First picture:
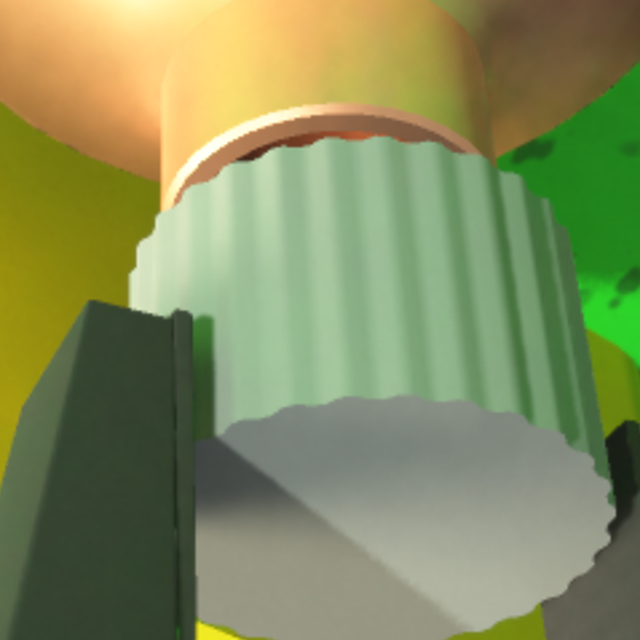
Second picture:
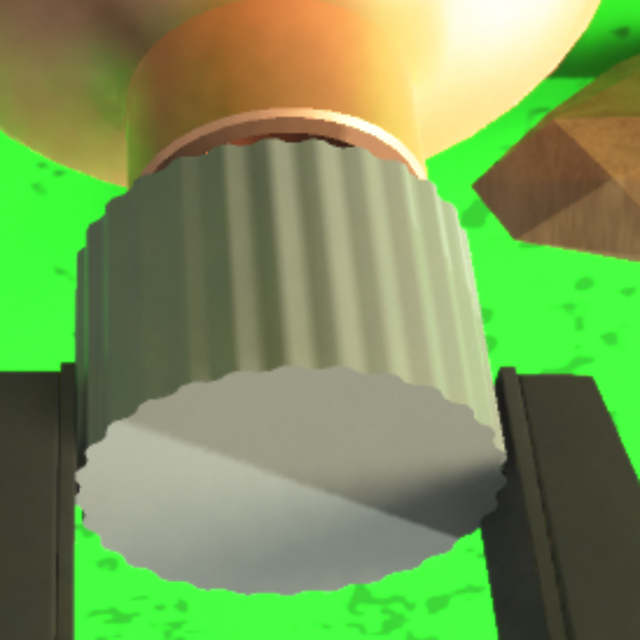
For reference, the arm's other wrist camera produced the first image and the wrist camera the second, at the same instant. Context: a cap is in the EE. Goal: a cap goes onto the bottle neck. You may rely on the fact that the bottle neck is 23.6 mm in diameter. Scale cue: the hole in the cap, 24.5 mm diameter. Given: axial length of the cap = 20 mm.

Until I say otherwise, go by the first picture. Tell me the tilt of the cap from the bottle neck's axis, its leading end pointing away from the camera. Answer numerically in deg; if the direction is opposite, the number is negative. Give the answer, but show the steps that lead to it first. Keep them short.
Leading end at [350, 284]
10 mm back along its center line: [360, 406]
If it were straight, that would be at [360, 406]
The difference has a component of 0.0 px further from the camera
At about 8.79 px/mm, that's 0.0 / 8.79 = 0.0 mm
Its rear end leans asin(0.0 / 10) = 0° that way
Answer: 0
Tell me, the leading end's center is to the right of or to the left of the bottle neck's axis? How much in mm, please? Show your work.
Leading end at [350, 284], bottle neck at [331, 224]
Gap along the axis ≈ 5.3 mm
Pushed straight on, it lands at [345, 225]
Its miss has a component of 14.0 px to the right
Scale that way ≈ 14.45 px/mm
Offset = 14.0 / 14.45 = 1.0 mm
Answer: Right, 1.0 mm
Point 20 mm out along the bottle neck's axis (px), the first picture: [349, 467]
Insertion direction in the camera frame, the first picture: [0.00, -0.77, 0.63]
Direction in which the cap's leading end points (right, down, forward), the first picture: [0.00, -0.77, 0.63]
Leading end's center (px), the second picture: [270, 272]
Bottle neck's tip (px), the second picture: [278, 217]
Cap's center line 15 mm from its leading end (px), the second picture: [284, 436]
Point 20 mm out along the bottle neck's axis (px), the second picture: [297, 431]
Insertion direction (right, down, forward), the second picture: [0.00, -0.77, 0.63]
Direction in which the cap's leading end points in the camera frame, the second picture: [0.00, -0.77, 0.63]
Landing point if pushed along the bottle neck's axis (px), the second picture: [266, 220]
